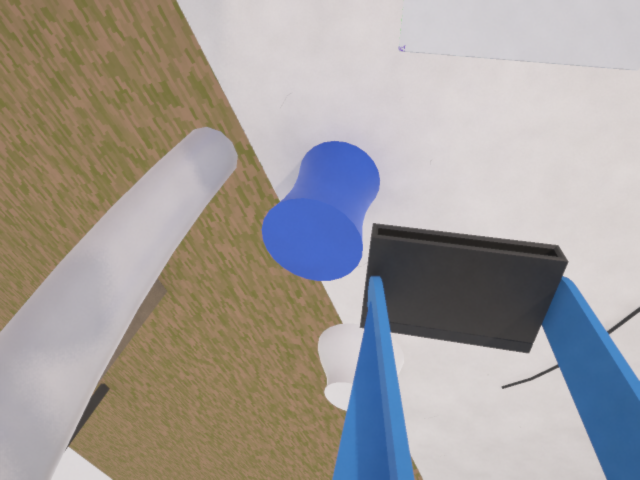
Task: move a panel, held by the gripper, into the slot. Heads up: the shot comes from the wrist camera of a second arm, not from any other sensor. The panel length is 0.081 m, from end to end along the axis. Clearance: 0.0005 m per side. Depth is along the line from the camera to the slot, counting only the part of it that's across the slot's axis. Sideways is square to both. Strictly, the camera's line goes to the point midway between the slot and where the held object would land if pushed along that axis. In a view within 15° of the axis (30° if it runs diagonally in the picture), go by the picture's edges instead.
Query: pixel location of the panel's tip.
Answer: (507, 58)
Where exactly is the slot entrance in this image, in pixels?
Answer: (465, 240)
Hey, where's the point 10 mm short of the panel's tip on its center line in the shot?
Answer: (519, 11)
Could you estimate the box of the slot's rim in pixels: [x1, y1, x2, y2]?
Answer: [377, 225, 559, 256]
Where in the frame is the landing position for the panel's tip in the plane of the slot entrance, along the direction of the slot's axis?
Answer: (460, 243)
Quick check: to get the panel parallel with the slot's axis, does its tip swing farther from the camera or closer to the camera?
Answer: closer
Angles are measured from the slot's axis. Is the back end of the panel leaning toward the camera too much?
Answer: Yes
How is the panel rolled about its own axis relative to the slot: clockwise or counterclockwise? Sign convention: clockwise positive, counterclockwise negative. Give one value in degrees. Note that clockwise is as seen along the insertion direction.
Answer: 14
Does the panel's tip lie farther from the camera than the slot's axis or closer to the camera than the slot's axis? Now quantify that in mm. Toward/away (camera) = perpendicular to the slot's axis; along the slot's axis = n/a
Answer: 2.7 mm closer
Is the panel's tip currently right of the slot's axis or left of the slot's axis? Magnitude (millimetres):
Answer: 1.2 mm left
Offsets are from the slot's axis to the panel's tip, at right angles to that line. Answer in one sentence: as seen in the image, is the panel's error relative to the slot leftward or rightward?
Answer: Its error is leftward.
